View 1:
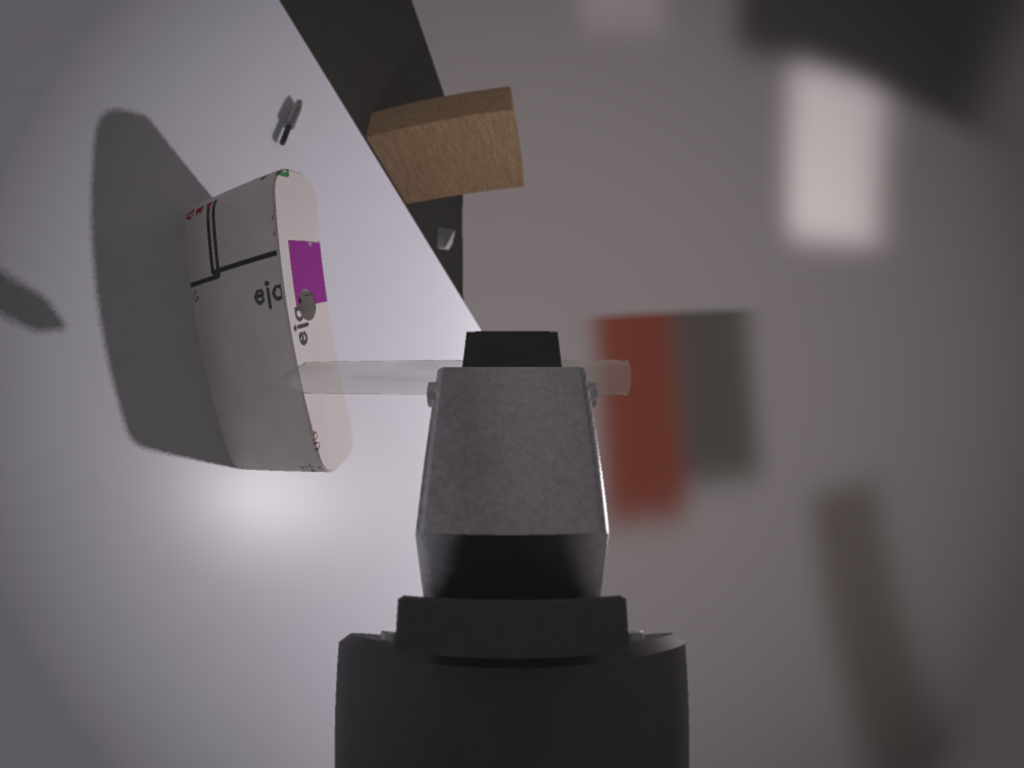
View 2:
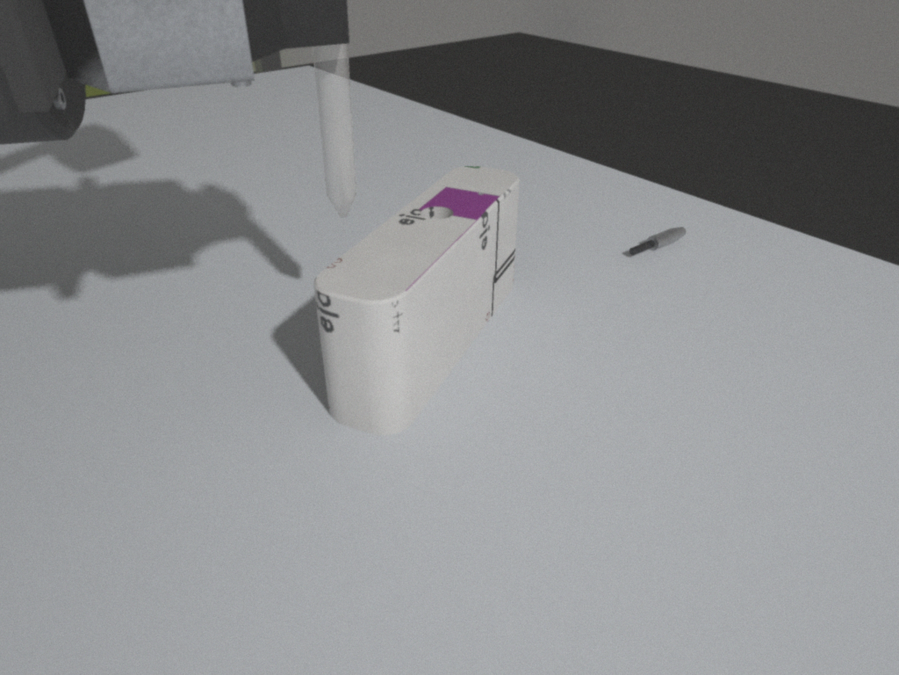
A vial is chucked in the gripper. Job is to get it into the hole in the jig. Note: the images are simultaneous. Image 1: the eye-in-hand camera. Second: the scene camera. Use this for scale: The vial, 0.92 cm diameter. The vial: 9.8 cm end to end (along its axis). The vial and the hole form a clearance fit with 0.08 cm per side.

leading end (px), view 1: (284, 378)
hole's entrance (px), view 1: (307, 305)
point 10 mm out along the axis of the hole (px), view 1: (331, 300)
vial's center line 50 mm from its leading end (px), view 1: (448, 377)
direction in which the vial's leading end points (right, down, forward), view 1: [-1.00, 0.00, 0.00]
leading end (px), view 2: (343, 216)
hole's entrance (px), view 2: (437, 212)
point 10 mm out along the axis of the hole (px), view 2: (436, 183)
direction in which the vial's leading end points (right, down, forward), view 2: [-0.04, 0.76, 0.65]
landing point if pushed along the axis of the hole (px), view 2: (344, 222)
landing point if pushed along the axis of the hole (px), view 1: (278, 378)

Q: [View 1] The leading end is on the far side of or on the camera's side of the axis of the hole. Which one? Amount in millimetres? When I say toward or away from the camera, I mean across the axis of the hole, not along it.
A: camera's side, 21.4 mm

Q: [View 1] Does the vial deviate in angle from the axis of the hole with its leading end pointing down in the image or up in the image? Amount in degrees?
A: up, 5.2 degrees

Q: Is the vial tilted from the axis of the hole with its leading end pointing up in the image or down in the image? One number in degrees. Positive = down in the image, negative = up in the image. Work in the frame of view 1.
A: -5.2

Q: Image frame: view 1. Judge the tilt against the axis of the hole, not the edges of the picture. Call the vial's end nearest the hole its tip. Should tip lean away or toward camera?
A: away

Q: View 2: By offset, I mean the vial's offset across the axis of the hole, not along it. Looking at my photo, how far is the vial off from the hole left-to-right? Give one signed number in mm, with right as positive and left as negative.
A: -29.9 mm
